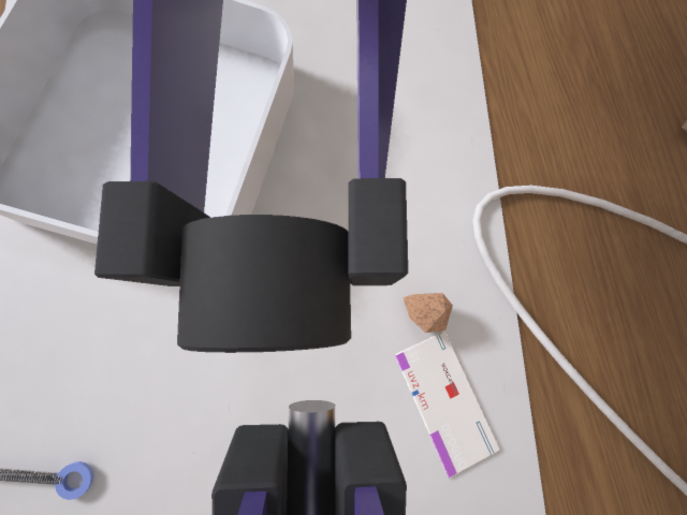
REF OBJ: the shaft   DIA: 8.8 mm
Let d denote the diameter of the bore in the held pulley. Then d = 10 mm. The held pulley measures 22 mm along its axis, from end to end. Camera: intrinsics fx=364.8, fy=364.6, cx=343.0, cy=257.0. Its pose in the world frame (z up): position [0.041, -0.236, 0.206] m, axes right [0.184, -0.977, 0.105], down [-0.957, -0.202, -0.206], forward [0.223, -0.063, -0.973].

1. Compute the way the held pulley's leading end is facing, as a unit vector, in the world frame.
[-0.98, -0.21, -0.06]
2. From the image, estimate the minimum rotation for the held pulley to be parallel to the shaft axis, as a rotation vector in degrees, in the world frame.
[0, 0, -1]
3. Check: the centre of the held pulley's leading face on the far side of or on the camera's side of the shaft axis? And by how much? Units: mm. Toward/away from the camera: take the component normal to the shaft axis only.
2.5 mm to the far side
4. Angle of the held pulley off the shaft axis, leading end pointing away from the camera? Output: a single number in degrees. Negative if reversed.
-1
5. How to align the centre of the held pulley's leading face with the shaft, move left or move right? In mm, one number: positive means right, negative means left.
+8.6
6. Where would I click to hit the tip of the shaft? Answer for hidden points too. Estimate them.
(312, 405)
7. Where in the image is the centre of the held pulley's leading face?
(268, 343)
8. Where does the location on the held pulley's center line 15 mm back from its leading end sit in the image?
(269, 267)
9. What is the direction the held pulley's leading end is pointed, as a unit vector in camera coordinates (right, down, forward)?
[0.02, 0.99, -0.15]
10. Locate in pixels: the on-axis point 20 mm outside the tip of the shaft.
(313, 298)
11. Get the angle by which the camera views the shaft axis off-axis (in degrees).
76
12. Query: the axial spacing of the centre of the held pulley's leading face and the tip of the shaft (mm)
11.3
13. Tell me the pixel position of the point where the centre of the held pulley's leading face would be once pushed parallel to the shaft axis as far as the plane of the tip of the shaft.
(266, 404)
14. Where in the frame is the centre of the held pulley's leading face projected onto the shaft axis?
(312, 344)
